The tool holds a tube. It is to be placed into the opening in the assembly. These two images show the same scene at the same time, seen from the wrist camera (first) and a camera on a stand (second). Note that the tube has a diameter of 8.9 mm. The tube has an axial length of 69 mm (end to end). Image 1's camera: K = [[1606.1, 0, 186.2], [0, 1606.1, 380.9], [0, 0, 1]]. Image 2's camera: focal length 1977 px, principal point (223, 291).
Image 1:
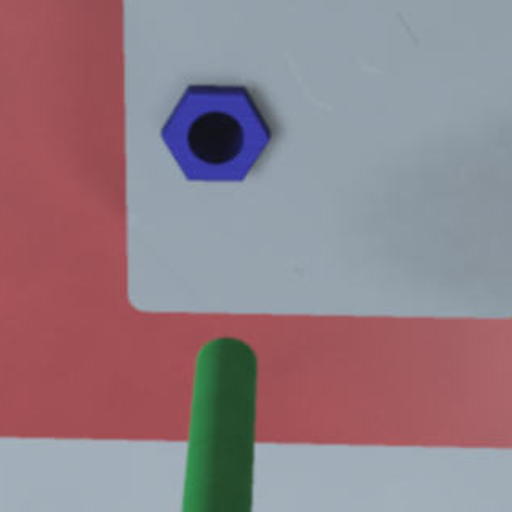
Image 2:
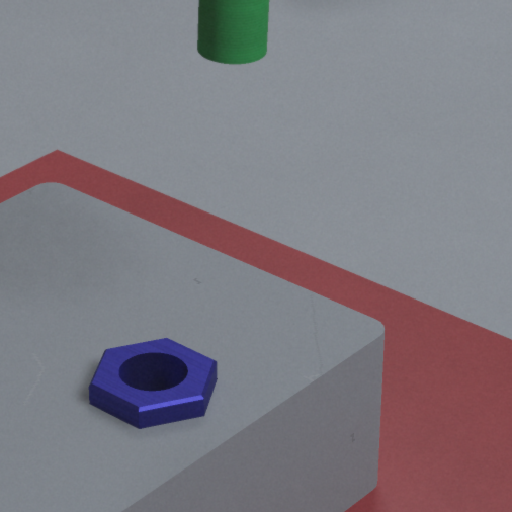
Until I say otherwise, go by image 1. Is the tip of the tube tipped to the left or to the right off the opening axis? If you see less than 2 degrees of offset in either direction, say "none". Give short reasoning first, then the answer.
Tip at (226, 363)
30 mm back along its center line: (218, 486)
If it were straight, that would be at (224, 481)
The difference has a component of 5.7 px to the left
At about 7.77 px/mm, that's 5.7 / 7.77 = 0.7 mm
Its rear end leans asin(0.7 / 30) = 1° that way, so its tip points to the right
Final answer: none
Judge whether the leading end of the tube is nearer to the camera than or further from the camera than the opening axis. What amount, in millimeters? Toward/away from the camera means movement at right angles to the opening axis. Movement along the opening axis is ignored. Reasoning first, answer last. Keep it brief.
Image 1: tip at (226, 363), opening at (215, 138)
Image 2: tip at (232, 49), opening at (153, 371)
Let g be the gap along the axis, d the offset away from image 1's camera, and s the offset to the right in image 1
s ≈ 2.8 mm
In image 1 it looks 32.1 mm out along the axis: 0.38 g + 0.92 d - 0.01 s = 32.1
In image 2 it looks 40.8 mm out along the axis: 0.83 g + 0.4 d + 0.38 s = 40.8
Solving: g = 38.8 mm, d = 18.9 mm
Final answer: Further, 18.9 mm
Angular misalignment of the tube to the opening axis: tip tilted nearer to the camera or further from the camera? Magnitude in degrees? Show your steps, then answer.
If it were straight, the tube would be seen about 30° from end-on
It's seen about 32° from end-on
Its rear end leans 32 - 30 = 2° further from the camera, so its tip points nearer to the camera
Final answer: Nearer, 2 degrees
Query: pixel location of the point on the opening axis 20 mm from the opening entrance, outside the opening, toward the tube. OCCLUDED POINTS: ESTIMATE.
(213, 189)
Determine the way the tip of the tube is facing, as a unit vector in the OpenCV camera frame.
[0.06, -0.54, 0.84]
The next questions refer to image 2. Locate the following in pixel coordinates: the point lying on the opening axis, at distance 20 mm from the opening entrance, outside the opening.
(150, 239)
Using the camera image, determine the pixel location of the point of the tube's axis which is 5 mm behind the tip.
(233, 13)
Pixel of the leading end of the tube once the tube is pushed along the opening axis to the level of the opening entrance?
(232, 307)
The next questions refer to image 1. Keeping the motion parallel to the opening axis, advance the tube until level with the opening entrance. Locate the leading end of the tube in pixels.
(229, 245)
